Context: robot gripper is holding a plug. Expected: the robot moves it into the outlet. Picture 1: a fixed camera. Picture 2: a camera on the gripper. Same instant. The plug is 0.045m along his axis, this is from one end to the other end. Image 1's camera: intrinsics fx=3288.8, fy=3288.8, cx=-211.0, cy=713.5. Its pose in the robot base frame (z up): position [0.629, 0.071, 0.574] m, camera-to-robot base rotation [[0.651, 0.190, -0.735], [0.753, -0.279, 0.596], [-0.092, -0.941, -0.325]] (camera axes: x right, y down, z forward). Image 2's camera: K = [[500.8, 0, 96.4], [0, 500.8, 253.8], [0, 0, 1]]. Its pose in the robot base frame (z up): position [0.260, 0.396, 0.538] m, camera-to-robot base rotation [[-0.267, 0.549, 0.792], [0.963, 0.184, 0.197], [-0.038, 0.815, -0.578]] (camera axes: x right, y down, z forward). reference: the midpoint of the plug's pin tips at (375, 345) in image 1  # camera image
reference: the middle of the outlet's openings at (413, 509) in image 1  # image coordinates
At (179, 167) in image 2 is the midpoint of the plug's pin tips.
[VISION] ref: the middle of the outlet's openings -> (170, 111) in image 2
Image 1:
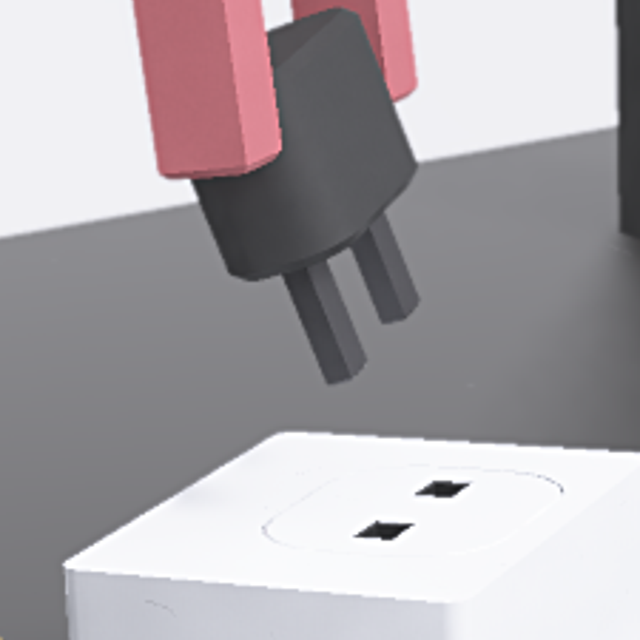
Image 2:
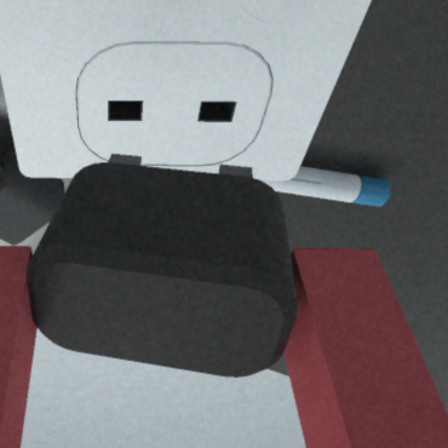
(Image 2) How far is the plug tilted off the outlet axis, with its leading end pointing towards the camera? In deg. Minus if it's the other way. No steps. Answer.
-18
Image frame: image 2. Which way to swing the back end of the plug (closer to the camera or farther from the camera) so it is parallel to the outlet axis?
Farther
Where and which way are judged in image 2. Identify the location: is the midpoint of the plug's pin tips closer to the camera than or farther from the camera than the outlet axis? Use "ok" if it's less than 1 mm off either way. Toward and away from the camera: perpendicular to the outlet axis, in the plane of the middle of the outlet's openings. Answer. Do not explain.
Closer
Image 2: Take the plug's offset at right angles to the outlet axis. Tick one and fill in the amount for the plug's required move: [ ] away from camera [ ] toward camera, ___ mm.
Away from camera, 5.0 mm
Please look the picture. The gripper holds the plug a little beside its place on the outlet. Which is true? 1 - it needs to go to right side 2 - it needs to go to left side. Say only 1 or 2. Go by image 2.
2
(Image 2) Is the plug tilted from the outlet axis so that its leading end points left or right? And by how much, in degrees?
Right, 7 degrees
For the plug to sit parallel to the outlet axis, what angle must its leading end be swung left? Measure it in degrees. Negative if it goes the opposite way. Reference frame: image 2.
7
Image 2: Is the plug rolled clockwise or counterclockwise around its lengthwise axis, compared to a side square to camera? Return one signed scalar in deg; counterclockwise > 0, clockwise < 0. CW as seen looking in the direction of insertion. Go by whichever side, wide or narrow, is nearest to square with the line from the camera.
3
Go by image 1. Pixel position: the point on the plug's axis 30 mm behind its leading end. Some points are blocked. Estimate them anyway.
(298, 153)
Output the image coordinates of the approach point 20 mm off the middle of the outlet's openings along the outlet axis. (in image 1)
(409, 374)
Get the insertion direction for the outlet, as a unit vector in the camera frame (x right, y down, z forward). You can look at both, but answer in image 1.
[0.09, 0.94, 0.32]
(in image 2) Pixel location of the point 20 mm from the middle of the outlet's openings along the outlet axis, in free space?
(175, 171)
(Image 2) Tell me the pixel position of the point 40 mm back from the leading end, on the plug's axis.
(156, 298)
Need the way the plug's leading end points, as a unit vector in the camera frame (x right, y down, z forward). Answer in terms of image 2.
[0.21, -0.60, 0.77]
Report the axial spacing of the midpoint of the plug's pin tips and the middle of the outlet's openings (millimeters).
24.1 mm
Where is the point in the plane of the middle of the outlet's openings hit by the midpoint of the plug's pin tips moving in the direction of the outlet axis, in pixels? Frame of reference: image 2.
(173, 93)
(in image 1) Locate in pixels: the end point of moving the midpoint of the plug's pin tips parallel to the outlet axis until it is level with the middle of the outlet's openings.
(381, 506)
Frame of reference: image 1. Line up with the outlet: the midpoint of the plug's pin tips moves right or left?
Right
